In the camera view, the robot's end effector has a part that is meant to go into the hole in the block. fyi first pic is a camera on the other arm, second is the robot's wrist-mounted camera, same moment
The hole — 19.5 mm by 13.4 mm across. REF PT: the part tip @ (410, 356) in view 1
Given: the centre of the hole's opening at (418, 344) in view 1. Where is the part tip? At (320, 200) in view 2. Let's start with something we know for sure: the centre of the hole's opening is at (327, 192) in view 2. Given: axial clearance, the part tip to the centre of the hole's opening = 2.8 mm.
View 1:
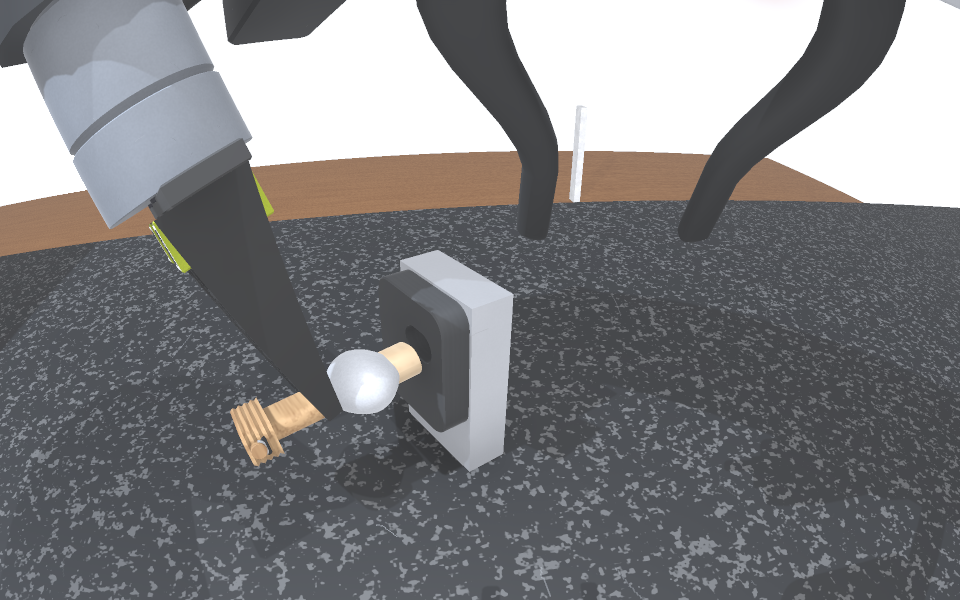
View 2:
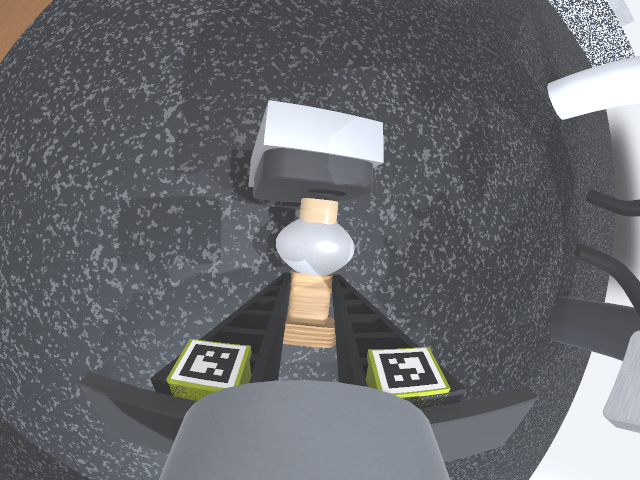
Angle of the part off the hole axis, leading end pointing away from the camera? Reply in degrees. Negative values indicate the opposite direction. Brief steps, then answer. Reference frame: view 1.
Leading end at (410, 356)
50 mm back along its center line: (299, 410)
If it were straight, that would be at (296, 400)
The difference has a component of 2.3 px farther from the camera
At about 0.49 px/mm, that's 2.3 / 0.49 = 4.7 mm
Its back end leans asin(4.7 / 50) = 5° that way, so its leading end points closer to the camera
Answer: -5
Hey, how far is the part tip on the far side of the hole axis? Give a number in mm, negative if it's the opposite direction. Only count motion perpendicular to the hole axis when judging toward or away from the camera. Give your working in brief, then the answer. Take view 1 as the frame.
View 1: leading end at (410, 356), hole at (418, 344)
View 2: leading end at (320, 200), hole at (327, 192)
Let g be the gap along the axis, d the offset away from view 1's camera, and s the offset downward in view 1
s ≈ 3.8 mm
In view 1 it looks 4.5 mm out along the axis: 0.91 g + 0.42 d = 4.5
In view 2 it looks -3.3 mm across the axis (right is positive): -0.95 d + 0.32 s = -3.3
Solving: g = 2.8 mm, d = 4.8 mm
Answer: 4.8
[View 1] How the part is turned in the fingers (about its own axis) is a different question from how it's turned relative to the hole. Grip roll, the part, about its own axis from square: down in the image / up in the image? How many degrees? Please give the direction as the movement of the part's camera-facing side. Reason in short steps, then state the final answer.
Across its leading end, its midline runs from (406, 343) to (415, 369)
Square in the fingers, that would run from (406, 343) to (415, 369)
So it's rolled about 0°
Answer: 0°
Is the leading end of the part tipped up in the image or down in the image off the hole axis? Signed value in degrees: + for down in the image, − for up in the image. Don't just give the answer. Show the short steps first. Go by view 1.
Leading end at (410, 356)
50 mm back along its center line: (299, 410)
If it were straight, that would be at (296, 400)
The difference has a component of 10.7 px down in the image
At about 2.69 px/mm, that's 10.7 / 2.69 = 4.0 mm
Its back end leans asin(4.0 / 50) = 5° that way, so its leading end points up in the image
Answer: -5
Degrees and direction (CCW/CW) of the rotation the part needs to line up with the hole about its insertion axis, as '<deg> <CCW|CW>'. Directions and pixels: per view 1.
17 CW
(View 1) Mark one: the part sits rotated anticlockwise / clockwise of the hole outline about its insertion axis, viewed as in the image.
anticlockwise
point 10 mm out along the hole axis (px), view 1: (396, 352)
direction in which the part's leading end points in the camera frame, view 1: [0.80, -0.37, 0.47]
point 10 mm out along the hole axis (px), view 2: (326, 213)
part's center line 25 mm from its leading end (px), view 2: (314, 250)
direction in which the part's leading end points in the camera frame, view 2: [0.10, -0.99, -0.09]
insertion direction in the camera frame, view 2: [0.04, -1.00, 0.02]
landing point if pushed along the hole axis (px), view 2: (320, 194)
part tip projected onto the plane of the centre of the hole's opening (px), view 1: (416, 354)
